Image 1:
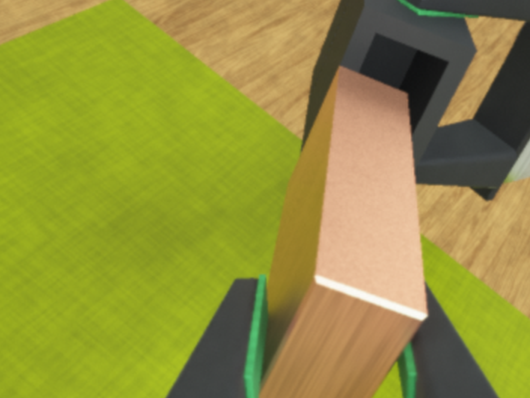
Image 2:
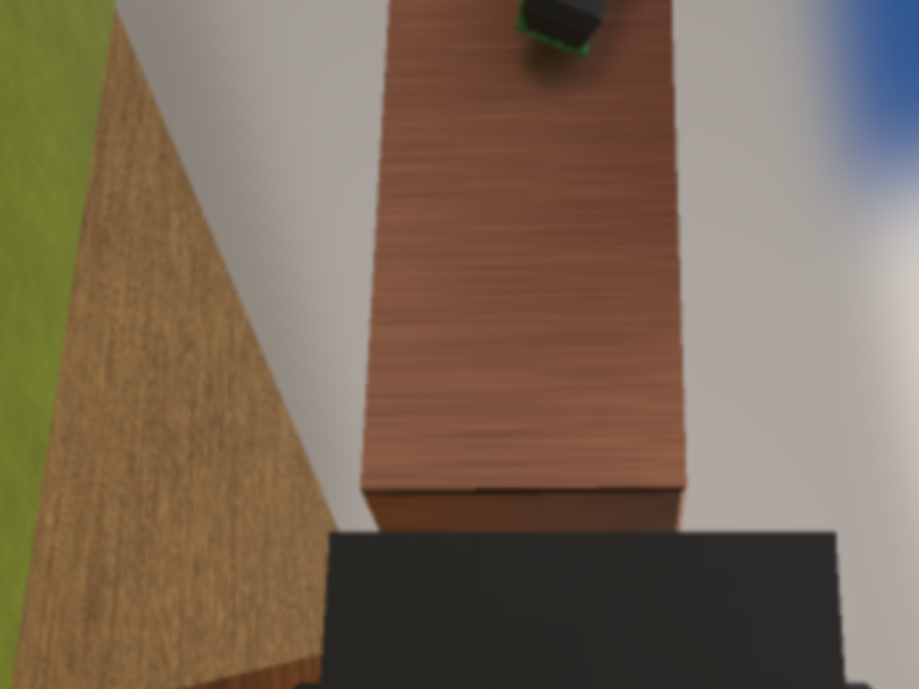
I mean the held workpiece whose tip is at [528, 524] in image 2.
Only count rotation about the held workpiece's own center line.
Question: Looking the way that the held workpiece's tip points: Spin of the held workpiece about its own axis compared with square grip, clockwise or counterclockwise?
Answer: clockwise
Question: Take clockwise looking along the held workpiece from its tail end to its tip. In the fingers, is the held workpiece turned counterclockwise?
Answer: no
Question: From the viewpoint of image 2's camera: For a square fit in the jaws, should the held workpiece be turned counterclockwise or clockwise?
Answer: clockwise
